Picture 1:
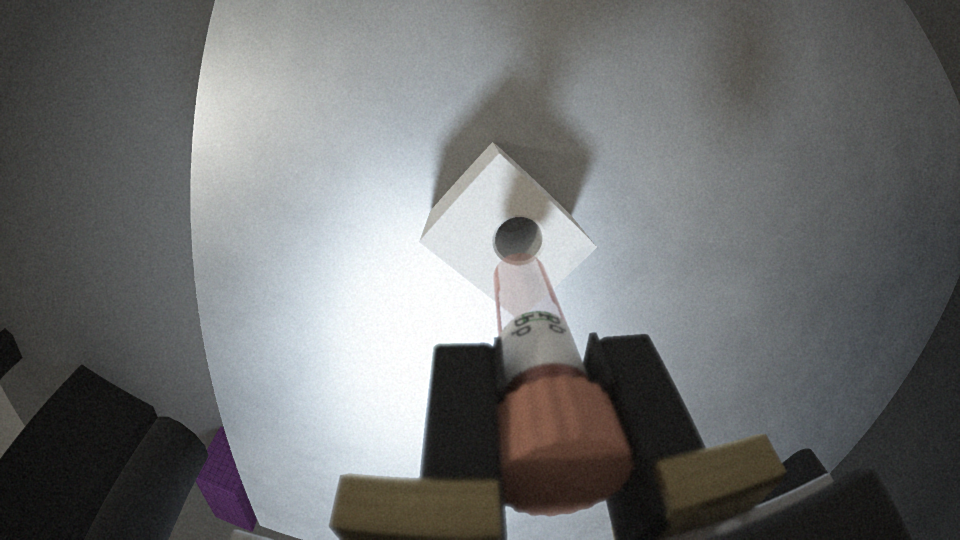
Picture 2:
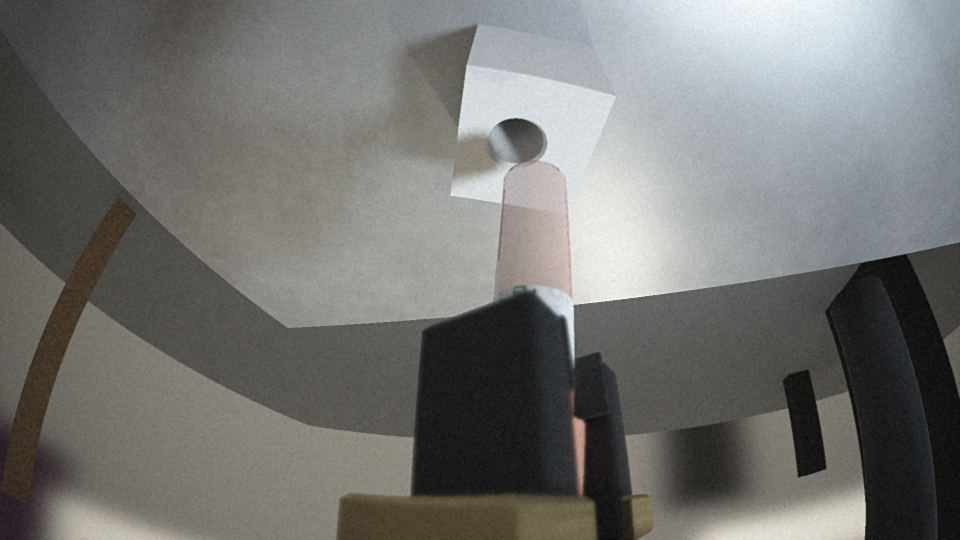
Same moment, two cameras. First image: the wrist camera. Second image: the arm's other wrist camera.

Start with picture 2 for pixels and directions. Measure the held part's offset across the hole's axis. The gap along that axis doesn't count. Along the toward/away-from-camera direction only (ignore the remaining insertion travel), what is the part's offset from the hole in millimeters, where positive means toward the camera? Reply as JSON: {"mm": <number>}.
{"mm": 0.7}
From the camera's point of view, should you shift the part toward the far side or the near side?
The far side
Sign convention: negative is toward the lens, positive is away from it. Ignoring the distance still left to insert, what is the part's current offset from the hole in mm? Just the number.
-0.7
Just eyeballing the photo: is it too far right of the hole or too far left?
It's too far right.
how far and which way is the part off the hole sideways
5.7 mm right
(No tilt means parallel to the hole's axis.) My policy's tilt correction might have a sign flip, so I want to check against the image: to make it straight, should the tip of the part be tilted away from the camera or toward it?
The tip should be tilted away from the camera.
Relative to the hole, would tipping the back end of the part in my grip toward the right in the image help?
Yes
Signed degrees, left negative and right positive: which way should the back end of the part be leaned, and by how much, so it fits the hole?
+2°
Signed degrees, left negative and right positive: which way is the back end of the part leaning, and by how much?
-2°
